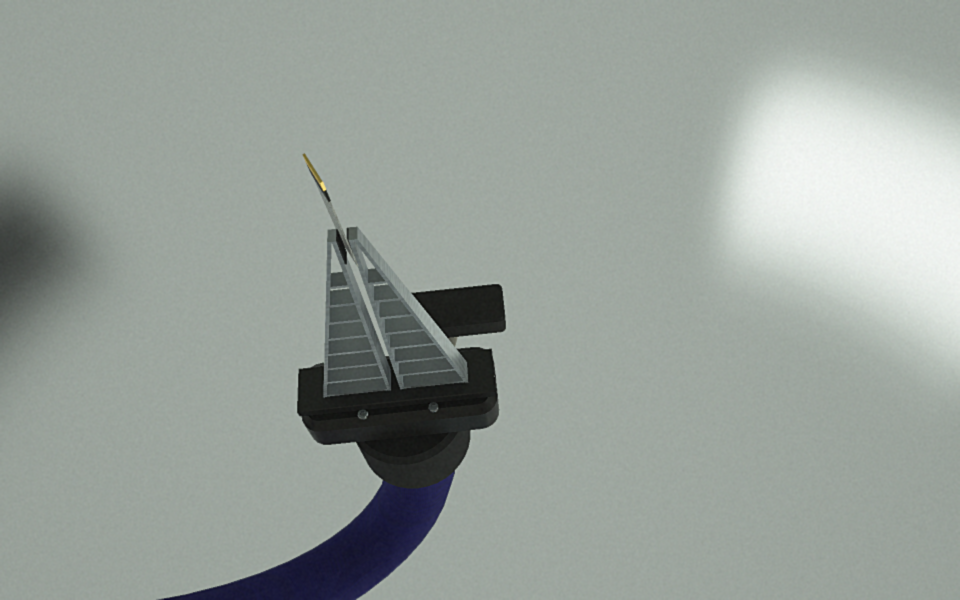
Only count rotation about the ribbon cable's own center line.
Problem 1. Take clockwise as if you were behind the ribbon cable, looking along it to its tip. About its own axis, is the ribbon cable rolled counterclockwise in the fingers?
no
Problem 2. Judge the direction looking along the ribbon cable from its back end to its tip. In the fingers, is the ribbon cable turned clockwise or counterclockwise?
clockwise
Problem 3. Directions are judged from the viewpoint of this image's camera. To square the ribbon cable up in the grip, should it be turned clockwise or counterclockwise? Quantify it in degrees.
clockwise, 25.6 deg
